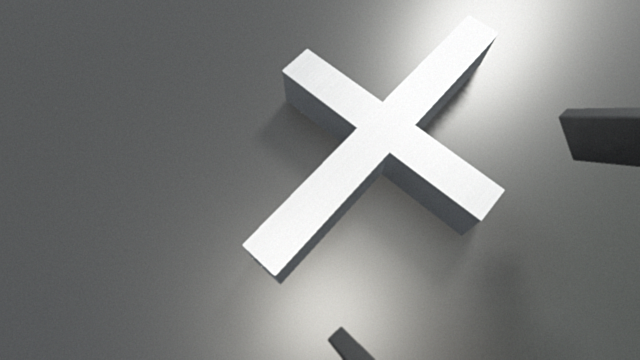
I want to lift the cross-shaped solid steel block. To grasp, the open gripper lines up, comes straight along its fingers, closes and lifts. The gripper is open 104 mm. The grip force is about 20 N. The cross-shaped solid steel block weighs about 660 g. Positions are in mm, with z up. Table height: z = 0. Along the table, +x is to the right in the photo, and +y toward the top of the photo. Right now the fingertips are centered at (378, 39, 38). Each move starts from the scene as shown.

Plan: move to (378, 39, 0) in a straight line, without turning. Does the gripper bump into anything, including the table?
Yes.

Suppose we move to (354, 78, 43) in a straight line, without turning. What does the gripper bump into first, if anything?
Nothing

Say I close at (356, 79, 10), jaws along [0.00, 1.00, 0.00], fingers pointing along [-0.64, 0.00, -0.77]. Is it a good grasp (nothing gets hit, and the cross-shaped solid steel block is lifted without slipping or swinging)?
No

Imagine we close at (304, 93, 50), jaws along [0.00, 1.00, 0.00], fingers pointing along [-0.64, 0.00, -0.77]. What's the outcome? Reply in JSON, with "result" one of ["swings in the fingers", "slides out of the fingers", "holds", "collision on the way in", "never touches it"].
{"result": "never touches it"}

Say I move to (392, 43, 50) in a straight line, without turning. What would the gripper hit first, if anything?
Nothing

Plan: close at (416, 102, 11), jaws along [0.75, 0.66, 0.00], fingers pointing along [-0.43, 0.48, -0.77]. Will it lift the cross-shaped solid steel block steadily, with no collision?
No.
